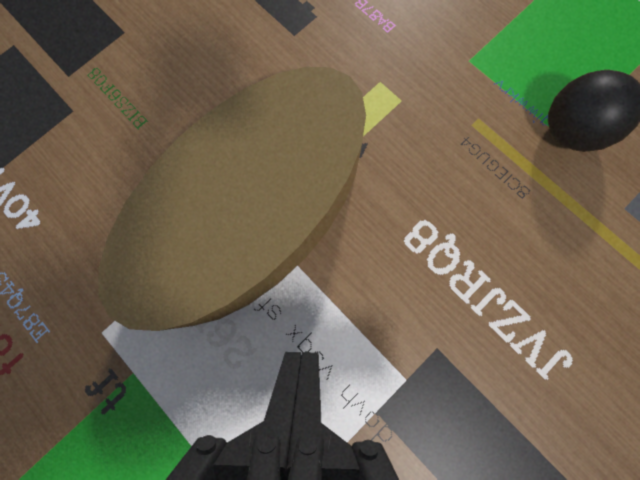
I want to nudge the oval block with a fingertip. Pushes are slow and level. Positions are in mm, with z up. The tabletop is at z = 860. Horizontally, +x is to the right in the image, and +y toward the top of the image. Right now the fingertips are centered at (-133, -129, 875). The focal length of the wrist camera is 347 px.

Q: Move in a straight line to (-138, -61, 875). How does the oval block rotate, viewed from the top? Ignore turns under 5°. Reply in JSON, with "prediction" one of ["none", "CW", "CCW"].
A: {"prediction": "CCW"}

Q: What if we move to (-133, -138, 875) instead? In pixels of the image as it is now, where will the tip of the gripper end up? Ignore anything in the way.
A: (301, 396)

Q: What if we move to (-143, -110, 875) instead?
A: (278, 318)

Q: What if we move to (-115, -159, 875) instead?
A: (351, 460)

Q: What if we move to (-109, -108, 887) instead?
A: (369, 314)

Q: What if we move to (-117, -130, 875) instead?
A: (345, 374)
